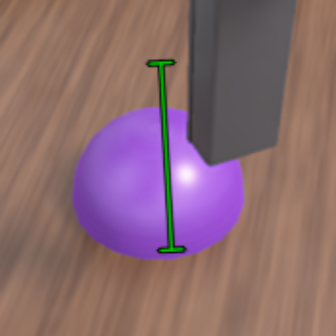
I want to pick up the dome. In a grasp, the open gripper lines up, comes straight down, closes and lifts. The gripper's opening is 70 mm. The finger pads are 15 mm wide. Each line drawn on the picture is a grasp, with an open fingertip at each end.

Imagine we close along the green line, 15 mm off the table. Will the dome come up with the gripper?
No
